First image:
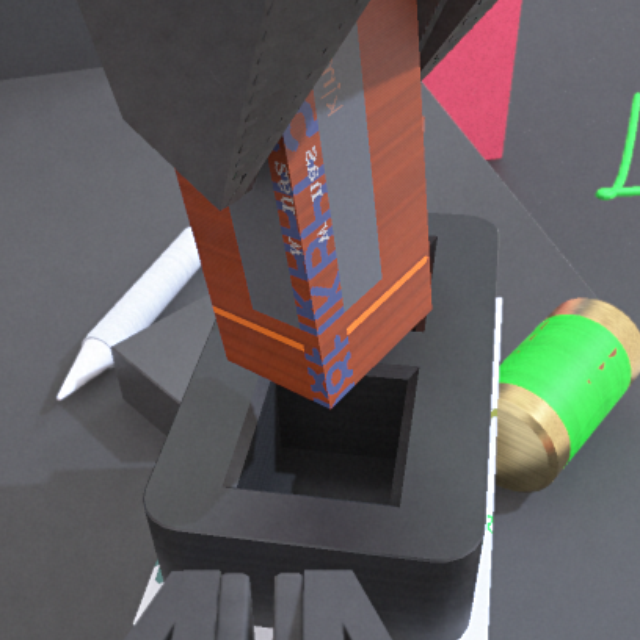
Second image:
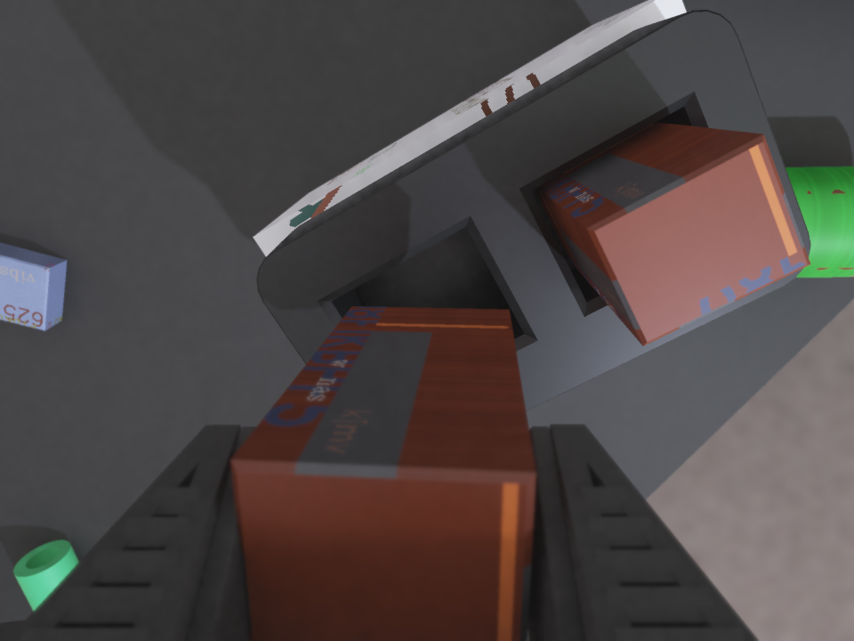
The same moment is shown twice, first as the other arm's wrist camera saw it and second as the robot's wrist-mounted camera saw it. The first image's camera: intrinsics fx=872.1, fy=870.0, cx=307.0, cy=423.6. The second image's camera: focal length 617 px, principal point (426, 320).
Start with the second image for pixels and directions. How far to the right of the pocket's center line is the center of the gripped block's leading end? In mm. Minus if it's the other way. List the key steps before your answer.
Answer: Tip at (430, 365), pocket at (428, 320)
Gap along the axis ≈ 21.1 mm
Pushed straight in, it lands at (430, 326)
Its miss has a component of 1.6 px to the right
Scale that way ≈ 4.57 px/mm
Offset = 1.6 / 4.57 = 0.4 mm
Final answer: 0.4

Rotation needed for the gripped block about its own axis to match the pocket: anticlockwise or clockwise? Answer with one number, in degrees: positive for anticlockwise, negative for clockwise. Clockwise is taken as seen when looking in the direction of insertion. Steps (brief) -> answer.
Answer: Across its tip, its midline runs from (359, 363) to (502, 367)
Matched to the pocket, that would run from (369, 395) to (494, 333)
So it's rolled about 29° clockwise
Final answer: 29

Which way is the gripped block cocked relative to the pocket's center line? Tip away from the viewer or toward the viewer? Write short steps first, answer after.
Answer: If it were straight, the gripped block would be seen about 24° from end-on
It's seen about 21° from end-on
Its back end leans 24 - 21 = 3° toward the viewer, so its tip points away from the viewer
Final answer: Away

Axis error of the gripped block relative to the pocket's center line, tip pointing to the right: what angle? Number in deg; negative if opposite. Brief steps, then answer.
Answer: Tip at (430, 365)
50 mm back along its center line: (393, 523)
If it were straight, that would be at (430, 549)
The difference has a component of 36.7 px to the left
At about 9.07 px/mm, that's 36.7 / 9.07 = 4.0 mm
Its back end leans asin(4.0 / 50) = 5° that way, so its tip points to the right
Final answer: 5

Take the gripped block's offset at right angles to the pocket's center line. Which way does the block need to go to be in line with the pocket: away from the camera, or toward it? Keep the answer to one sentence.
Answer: It needs to go toward the camera.

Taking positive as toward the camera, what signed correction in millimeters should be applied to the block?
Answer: +1.2 mm
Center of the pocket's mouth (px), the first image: (327, 423)
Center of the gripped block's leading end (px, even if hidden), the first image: (330, 338)
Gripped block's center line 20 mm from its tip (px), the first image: (315, 241)
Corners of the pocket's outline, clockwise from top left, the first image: (274, 360), (408, 372), (389, 497), (235, 480)
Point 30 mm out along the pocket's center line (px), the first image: (322, 294)
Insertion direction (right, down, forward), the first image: [0.04, 0.71, 0.70]
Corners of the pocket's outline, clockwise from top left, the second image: (329, 304), (466, 228), (525, 337), (394, 404)
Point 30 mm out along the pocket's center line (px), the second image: (428, 380)
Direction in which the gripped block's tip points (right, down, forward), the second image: [0.09, -0.28, 0.96]
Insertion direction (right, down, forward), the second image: [0.00, -0.34, 0.94]
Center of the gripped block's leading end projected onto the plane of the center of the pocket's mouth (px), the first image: (333, 424)
